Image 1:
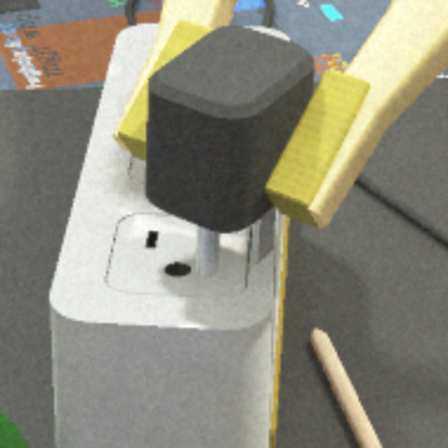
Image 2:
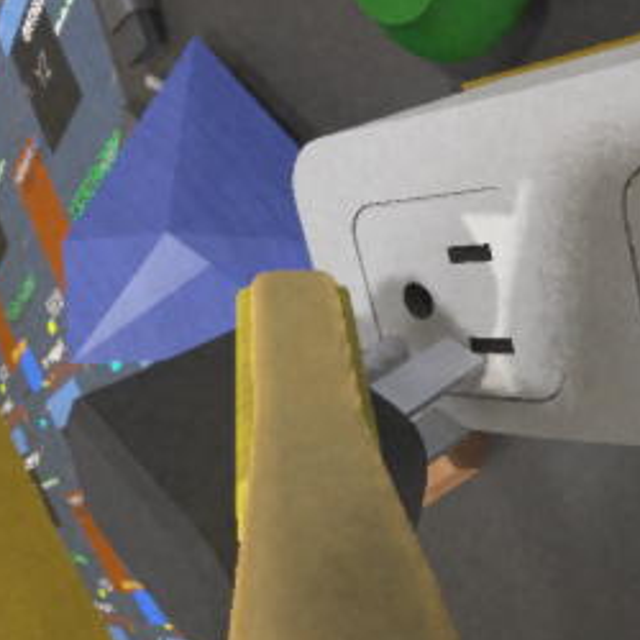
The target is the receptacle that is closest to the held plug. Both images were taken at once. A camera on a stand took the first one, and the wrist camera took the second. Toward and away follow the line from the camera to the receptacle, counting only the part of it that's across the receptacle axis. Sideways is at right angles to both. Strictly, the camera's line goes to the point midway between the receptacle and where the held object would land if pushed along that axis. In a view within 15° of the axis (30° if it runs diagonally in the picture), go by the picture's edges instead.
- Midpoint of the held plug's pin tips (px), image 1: (222, 258)
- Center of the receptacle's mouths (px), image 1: (180, 254)
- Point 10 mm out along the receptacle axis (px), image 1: (179, 213)
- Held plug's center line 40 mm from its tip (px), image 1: (231, 90)
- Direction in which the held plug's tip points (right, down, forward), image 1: [0.01, 0.86, 0.52]
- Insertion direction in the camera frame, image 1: [0.04, 0.88, 0.47]
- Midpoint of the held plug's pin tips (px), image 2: (431, 368)
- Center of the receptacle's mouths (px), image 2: (450, 301)
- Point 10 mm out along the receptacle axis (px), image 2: (399, 330)
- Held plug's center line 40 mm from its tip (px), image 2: (180, 515)
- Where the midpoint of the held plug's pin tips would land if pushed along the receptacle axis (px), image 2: (441, 361)
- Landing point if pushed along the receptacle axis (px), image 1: (222, 267)

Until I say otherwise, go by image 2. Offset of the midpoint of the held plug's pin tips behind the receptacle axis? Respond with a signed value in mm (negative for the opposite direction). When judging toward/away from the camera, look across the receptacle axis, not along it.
8

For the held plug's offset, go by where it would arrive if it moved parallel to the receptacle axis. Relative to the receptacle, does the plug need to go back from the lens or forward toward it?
Forward toward the lens, 8 mm.

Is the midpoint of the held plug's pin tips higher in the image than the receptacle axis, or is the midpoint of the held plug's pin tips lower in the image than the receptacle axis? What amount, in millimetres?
Lower, 6 mm

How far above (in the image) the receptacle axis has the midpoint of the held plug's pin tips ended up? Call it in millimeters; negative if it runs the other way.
-6

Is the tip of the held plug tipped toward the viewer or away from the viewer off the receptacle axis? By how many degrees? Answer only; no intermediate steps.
Toward, 3°

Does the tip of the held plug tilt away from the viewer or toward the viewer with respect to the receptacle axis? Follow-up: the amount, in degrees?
Toward, 3°

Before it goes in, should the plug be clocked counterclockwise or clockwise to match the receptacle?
counterclockwise

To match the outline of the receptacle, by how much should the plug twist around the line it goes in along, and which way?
Anticlockwise, 28°.
